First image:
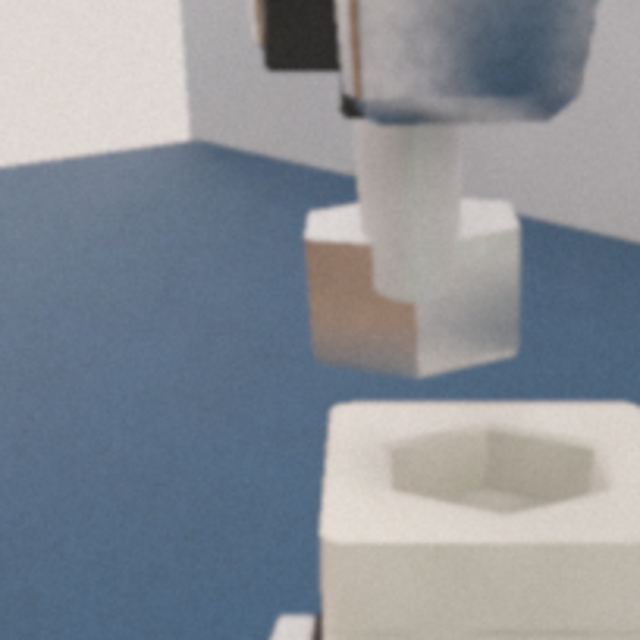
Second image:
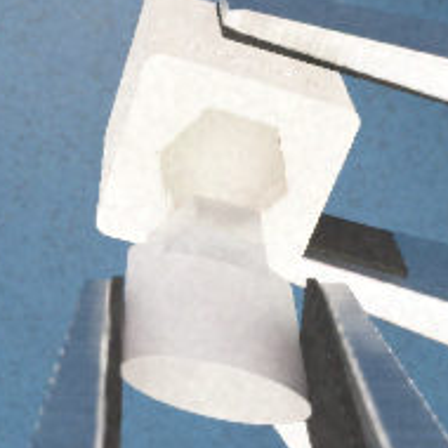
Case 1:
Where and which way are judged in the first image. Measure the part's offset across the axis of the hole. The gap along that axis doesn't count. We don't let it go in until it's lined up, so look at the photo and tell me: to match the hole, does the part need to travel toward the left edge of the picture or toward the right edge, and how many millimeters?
Toward the right edge, 6 mm

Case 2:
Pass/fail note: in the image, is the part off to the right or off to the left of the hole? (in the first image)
Off to the left

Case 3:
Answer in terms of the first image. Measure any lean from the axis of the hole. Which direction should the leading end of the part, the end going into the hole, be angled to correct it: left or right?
left

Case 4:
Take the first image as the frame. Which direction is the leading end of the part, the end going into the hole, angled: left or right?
right
